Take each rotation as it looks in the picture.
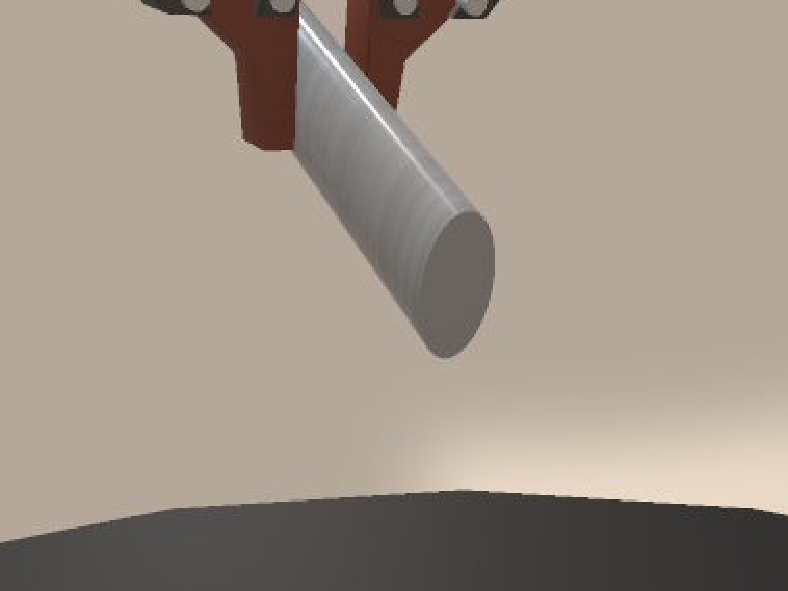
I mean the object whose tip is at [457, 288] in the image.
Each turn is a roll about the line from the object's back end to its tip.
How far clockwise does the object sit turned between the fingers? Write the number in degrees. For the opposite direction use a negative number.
-11
